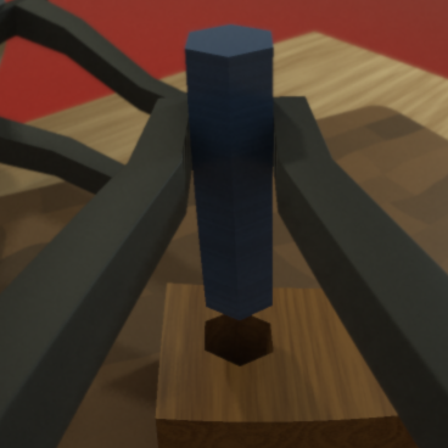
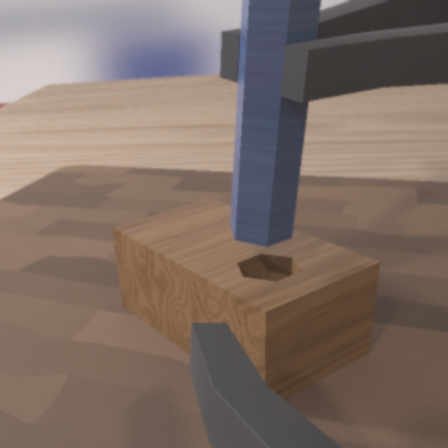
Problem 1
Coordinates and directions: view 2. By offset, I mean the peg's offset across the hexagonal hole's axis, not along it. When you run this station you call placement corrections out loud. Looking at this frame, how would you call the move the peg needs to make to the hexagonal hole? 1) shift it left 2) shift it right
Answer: 2
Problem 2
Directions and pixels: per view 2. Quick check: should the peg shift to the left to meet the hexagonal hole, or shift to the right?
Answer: It should shift to the right.
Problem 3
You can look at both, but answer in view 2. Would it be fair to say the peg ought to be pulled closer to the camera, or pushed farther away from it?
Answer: pushed
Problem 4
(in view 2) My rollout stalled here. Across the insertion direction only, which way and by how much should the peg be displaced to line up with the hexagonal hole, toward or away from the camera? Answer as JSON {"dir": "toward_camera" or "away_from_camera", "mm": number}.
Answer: {"dir": "away_from_camera", "mm": 2.8}
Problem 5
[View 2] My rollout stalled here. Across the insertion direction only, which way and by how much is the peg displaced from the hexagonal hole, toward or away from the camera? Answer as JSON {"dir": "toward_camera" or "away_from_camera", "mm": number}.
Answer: {"dir": "toward_camera", "mm": 2.8}
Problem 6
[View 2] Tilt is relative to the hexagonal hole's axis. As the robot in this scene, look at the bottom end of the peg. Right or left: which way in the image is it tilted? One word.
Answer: left
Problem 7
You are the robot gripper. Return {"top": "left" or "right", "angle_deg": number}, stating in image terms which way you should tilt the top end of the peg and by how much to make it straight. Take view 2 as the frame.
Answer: {"top": "left", "angle_deg": 4.1}
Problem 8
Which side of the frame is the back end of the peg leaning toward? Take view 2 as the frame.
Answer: Right
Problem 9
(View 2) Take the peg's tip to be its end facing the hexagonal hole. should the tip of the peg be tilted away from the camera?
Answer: no
